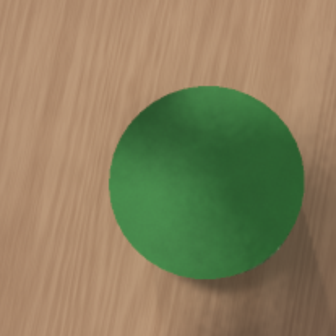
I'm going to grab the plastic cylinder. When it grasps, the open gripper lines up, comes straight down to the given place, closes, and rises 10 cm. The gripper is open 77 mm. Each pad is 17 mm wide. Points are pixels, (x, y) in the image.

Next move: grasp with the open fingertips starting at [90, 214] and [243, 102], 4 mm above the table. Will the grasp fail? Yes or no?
Yes
